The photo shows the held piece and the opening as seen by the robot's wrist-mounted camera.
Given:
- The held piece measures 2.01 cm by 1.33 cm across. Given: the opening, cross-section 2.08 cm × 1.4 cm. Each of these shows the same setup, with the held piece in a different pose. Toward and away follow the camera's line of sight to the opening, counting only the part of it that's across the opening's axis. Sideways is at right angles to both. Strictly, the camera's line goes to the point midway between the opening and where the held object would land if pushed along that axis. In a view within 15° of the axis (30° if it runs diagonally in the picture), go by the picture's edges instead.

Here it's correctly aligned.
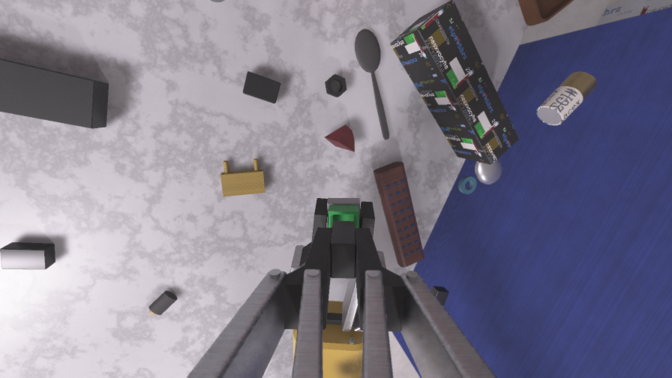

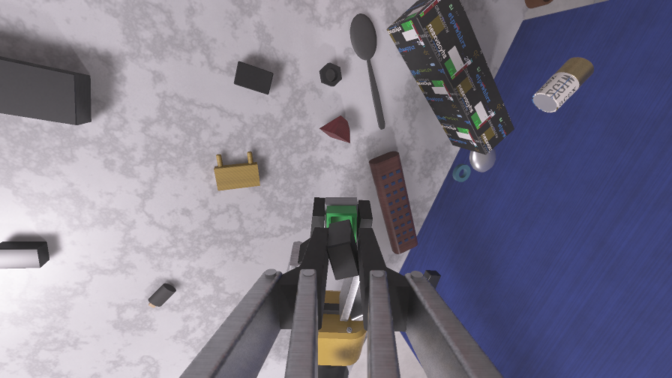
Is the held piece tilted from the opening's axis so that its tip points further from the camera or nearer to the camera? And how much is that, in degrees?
Further, 4.8 degrees
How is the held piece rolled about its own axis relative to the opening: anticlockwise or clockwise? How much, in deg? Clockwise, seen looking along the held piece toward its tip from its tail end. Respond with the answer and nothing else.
Anticlockwise, 14.7 degrees
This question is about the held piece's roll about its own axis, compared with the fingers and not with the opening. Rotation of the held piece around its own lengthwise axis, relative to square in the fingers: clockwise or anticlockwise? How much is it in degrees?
Anticlockwise, 14.7 degrees
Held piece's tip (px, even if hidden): (343, 235)

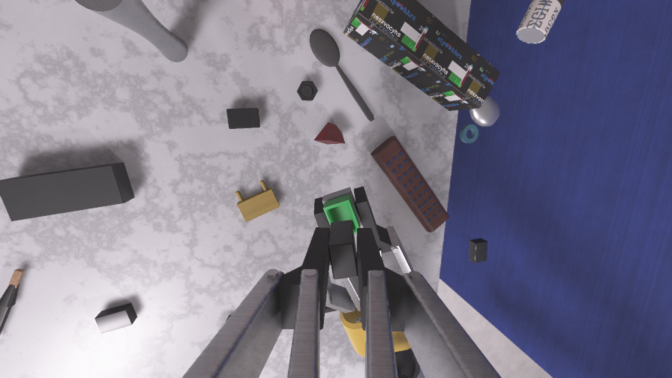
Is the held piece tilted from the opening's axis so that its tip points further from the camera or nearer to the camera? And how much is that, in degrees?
Further, 2.7 degrees
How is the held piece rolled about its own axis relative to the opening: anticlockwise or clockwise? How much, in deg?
Clockwise, 11.5 degrees
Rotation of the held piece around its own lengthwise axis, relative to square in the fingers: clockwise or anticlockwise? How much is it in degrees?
Anticlockwise, 8.7 degrees
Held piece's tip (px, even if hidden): (343, 235)

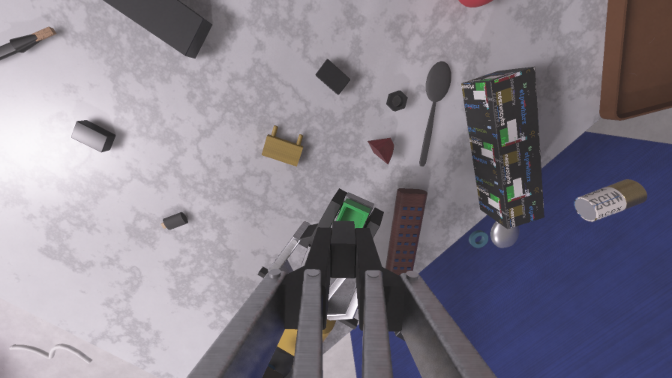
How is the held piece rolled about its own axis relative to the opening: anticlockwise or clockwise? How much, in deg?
Anticlockwise, 21.6 degrees
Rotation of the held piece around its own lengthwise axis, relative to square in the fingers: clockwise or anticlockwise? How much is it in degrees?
0.0 degrees
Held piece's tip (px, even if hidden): (343, 235)

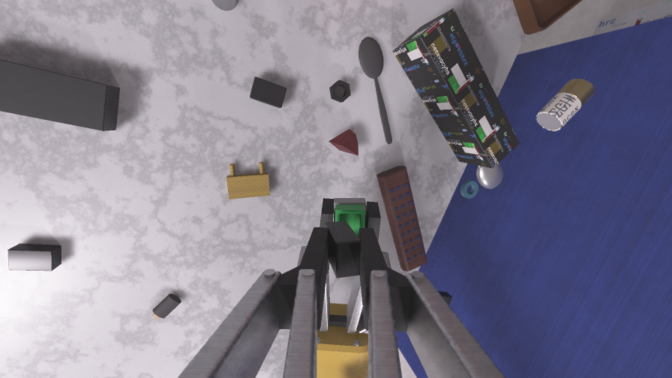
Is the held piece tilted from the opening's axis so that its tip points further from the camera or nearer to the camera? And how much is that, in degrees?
Further, 0.7 degrees
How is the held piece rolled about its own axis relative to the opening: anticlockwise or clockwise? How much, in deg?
0.0 degrees
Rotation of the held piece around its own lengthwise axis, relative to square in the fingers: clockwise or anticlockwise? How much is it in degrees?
Anticlockwise, 0.1 degrees
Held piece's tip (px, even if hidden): (335, 236)

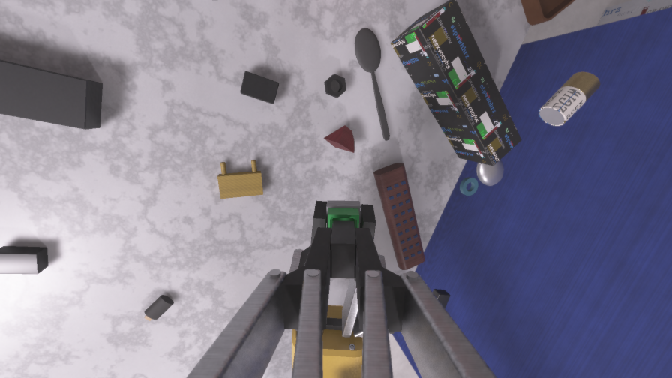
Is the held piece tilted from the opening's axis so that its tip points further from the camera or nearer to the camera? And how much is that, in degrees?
Nearer, 0.1 degrees
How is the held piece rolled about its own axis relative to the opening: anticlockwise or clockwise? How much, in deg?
0.0 degrees
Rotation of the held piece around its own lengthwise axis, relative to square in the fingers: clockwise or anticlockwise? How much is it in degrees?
0.0 degrees
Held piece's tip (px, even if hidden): (343, 235)

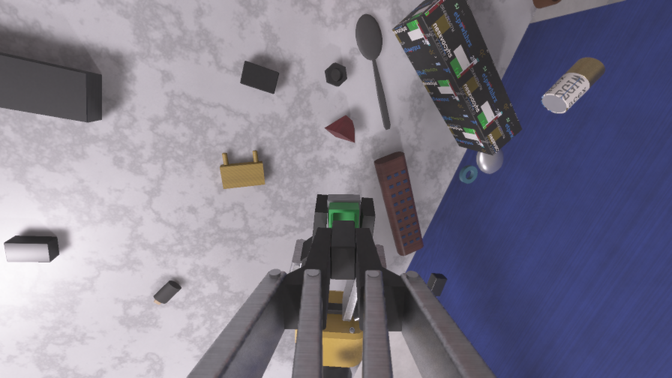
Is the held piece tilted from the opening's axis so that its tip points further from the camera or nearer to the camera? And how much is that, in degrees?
0.0 degrees
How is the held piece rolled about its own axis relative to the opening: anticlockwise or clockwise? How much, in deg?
0.0 degrees
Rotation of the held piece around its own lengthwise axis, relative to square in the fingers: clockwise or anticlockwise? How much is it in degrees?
0.0 degrees
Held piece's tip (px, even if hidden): (343, 234)

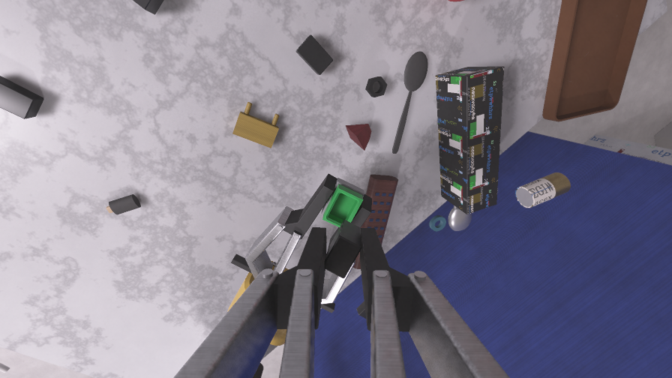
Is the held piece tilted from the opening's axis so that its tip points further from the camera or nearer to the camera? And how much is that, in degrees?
Further, 6.4 degrees
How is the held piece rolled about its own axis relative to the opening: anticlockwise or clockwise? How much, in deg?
Clockwise, 0.8 degrees
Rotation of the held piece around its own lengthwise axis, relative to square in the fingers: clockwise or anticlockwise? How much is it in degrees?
Clockwise, 27.2 degrees
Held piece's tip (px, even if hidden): (346, 237)
